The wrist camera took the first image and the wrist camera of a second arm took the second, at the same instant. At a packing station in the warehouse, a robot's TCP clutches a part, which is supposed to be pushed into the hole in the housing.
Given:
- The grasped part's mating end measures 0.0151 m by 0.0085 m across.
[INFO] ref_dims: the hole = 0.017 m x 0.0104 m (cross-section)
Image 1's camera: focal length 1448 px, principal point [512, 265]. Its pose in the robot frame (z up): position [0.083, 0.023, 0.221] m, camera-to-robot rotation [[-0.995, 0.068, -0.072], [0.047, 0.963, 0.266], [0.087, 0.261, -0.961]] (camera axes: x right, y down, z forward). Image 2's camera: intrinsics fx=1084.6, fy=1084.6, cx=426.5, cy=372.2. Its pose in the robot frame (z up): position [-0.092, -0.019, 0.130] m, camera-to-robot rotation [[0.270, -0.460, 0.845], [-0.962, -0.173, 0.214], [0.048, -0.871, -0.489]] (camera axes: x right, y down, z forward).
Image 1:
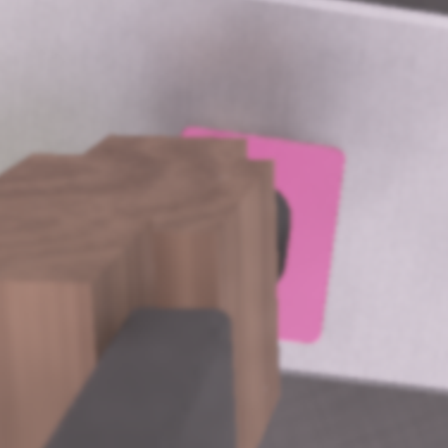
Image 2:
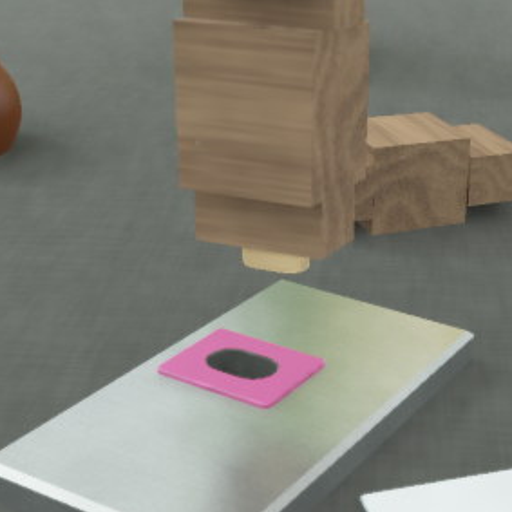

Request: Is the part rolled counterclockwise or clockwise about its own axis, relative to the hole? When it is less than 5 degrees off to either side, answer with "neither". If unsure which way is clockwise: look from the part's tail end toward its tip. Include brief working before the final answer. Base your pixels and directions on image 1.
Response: Across its tip, its midline runs from [162, 235] to [223, 236]
Matched to the hole, that would run from [162, 230] to [223, 240]
So it's rolled about 8° counterclockwise
So: Counterclockwise
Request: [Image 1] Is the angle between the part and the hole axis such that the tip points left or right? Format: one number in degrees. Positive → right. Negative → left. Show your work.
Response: Tip at [193, 235]
50 mm back along its center line: [81, 370]
If it were straight, that would be at [129, 357]
The difference has a component of 49.5 px left
At about 10.34 px/mm, that's 49.5 / 10.34 = 4.8 mm
Its tail end leans asin(4.8 / 50) = 6° that way, so its tip points right
So: 6
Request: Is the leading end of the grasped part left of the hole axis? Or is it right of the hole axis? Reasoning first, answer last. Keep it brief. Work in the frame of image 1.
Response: Tip at [193, 235], hole at [251, 239]
Gap along the axis ≈ 23.4 mm
Pushed straight in, it lands at [213, 197]
Its miss has a component of 36.5 px left
Scale that way ≈ 6.84 px/mm
Offset = 36.5 / 6.84 = 5.3 mm
So: Left
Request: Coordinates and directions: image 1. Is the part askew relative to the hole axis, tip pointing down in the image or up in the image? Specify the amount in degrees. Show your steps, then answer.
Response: Tip at [193, 235]
50 mm back along its center line: [81, 370]
If it were straight, that would be at [129, 357]
The difference has a component of 12.8 px down in the image
At about 9.58 px/mm, that's 12.8 / 9.58 = 1.3 mm
Its tail end leans asin(1.3 / 50) = 1° that way, so its tip points up in the image
So: Up, 1 degree
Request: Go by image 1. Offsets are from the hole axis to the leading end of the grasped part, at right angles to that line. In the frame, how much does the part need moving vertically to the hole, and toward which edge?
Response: 6.4 mm, toward the bottom edge
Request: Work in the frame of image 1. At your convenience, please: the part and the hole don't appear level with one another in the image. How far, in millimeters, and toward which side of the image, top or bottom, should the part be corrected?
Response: Toward the bottom, 6.4 mm
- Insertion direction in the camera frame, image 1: [-0.09, -0.26, 0.96]
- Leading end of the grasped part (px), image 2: [276, 265]
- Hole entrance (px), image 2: [242, 363]
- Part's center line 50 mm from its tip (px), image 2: [275, 27]
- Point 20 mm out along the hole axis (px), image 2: [238, 283]
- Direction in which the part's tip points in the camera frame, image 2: [-0.05, 0.91, 0.40]
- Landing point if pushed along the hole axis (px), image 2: [278, 358]
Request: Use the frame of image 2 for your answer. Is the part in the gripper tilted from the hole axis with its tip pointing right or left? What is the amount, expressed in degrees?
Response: Left, 1 degree
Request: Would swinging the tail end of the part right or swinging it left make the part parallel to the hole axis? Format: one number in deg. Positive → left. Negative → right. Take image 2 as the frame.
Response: 1
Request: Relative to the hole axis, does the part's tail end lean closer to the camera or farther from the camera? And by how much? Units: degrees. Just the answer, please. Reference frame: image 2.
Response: Farther, 6 degrees
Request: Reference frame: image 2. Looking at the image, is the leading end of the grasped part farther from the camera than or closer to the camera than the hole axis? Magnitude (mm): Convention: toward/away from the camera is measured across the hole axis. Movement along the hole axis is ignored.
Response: Farther, 1.8 mm
